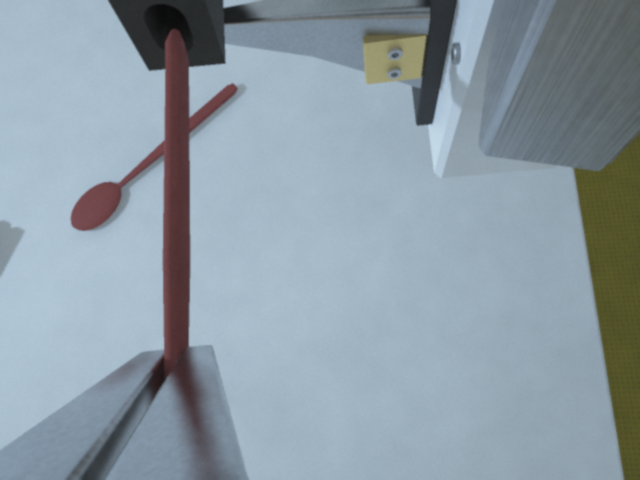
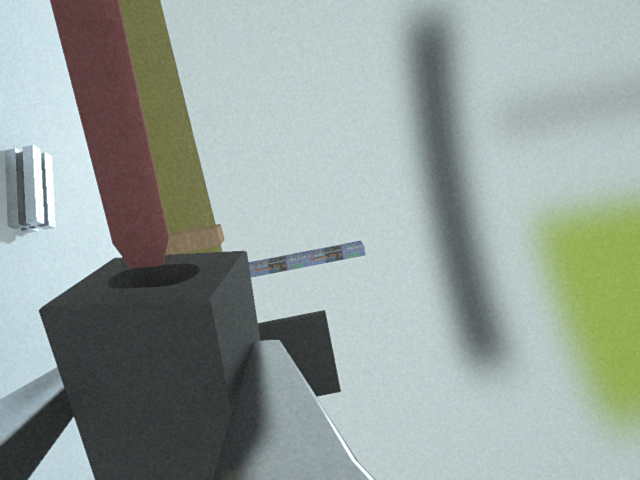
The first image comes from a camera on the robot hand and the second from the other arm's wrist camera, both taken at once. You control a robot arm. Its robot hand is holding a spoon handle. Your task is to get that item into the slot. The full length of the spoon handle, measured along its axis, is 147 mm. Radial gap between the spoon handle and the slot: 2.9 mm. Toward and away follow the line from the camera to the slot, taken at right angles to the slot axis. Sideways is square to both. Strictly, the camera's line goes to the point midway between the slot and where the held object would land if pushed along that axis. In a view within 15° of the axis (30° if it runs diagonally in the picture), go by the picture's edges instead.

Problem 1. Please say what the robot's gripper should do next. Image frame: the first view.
It's lined up and straight, so slide it straight in.
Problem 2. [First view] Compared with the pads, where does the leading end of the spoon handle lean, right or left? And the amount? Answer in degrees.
0 degrees
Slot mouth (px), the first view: (170, 30)
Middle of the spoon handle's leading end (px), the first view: (177, 38)
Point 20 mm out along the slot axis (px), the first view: (169, 104)
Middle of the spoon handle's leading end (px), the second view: (146, 264)
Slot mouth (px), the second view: (154, 275)
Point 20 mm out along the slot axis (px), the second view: (125, 148)
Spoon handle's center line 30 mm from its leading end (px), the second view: (97, 52)
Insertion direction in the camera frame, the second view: [0.09, 0.94, 0.32]
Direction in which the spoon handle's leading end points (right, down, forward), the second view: [0.09, 0.94, 0.32]
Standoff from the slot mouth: 3 mm
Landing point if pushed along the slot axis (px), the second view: (150, 280)
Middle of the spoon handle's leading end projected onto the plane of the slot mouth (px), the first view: (177, 29)
